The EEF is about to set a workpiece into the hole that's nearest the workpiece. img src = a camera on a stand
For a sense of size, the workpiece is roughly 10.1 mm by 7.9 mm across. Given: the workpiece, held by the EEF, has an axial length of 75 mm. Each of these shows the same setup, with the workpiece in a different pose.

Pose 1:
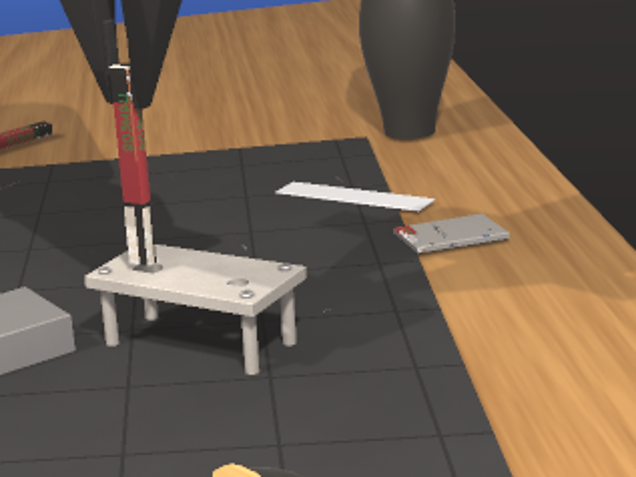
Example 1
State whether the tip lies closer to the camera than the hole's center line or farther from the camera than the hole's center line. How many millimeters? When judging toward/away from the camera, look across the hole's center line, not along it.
Closer, 2 mm

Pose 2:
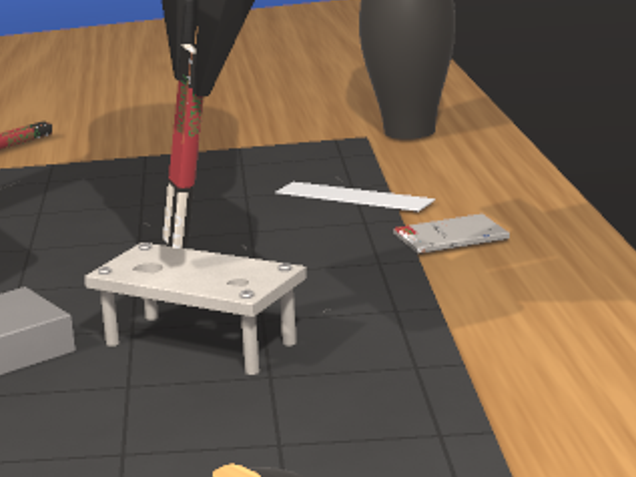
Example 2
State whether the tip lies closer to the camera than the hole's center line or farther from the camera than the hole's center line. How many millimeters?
Closer, 4 mm

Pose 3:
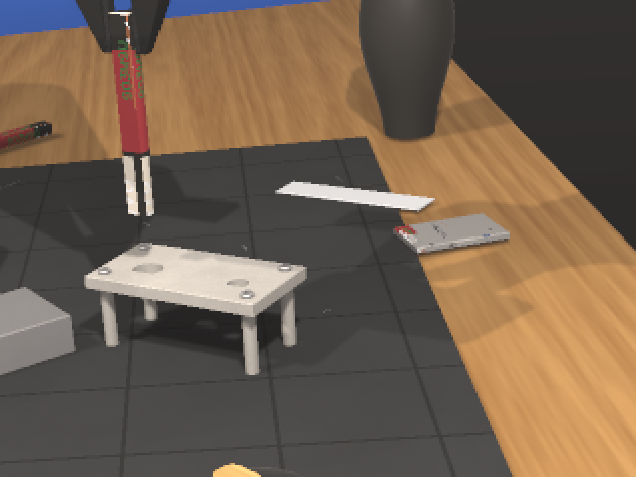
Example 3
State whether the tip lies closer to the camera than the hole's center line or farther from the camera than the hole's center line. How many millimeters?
0 mm

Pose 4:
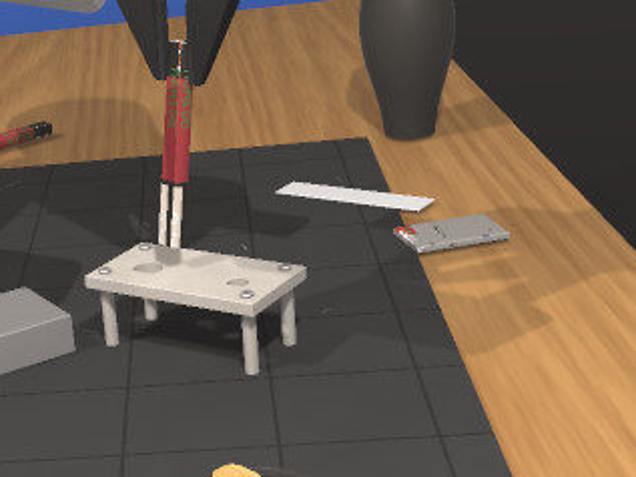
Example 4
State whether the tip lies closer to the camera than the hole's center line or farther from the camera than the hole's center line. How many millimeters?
Closer, 3 mm
